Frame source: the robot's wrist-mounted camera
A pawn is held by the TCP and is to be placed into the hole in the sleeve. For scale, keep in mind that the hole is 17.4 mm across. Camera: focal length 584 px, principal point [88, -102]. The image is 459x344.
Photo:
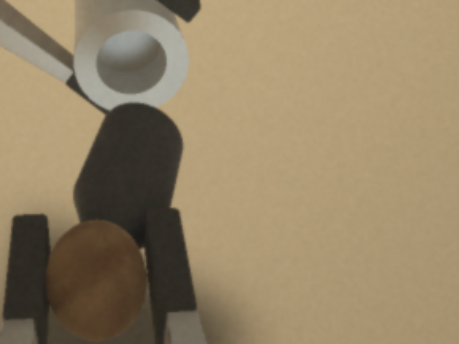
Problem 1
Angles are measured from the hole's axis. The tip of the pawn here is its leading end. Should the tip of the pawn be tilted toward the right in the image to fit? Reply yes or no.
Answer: no

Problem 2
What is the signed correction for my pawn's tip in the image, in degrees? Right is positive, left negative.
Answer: -18°

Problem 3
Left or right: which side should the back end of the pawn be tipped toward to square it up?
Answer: Right

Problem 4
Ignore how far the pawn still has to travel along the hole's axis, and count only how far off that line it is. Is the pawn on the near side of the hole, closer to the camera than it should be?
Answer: No

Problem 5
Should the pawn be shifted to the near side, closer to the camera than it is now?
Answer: Yes
